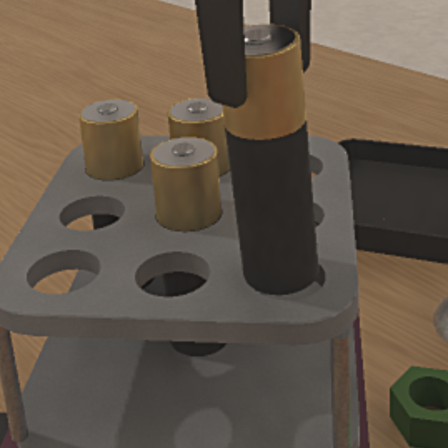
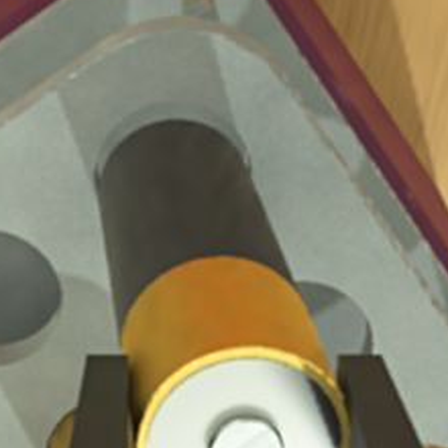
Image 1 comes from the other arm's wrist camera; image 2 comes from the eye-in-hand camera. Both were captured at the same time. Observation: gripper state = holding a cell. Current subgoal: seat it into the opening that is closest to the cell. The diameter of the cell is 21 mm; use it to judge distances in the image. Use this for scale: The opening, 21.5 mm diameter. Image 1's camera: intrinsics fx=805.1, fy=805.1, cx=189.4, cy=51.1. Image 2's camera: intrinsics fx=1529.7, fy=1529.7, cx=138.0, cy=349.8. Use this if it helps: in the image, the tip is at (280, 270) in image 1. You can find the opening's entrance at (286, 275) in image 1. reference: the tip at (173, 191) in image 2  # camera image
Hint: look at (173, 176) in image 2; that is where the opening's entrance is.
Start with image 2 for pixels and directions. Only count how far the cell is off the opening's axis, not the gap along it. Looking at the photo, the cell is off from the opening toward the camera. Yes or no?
No

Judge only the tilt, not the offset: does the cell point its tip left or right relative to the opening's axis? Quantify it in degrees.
left, 4.4 degrees

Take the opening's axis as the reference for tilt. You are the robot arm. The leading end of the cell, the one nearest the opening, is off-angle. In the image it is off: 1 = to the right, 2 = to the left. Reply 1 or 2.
2
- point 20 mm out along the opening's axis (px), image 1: (283, 212)
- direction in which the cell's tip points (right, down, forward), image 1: [0.13, 0.91, 0.38]
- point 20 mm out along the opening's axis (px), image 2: (176, 231)
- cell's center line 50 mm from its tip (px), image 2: (219, 354)
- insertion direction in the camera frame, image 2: [0.00, -0.44, 0.90]
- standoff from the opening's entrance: 0.9 mm
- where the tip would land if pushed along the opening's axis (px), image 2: (173, 189)
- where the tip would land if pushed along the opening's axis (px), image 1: (280, 273)

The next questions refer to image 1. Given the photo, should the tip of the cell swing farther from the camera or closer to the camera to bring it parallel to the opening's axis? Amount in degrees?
closer, 3.4 degrees

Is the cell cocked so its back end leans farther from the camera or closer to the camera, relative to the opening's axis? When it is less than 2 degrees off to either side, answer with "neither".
closer
